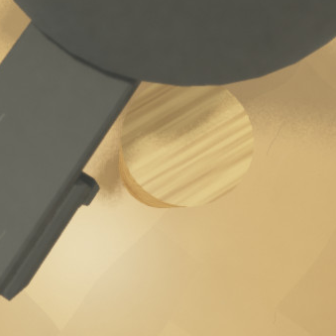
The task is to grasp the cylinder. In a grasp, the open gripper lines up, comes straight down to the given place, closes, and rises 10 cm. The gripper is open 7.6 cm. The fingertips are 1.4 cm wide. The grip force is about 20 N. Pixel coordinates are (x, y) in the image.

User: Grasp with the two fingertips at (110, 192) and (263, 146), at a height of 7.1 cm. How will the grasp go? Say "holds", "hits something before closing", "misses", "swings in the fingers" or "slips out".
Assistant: holds
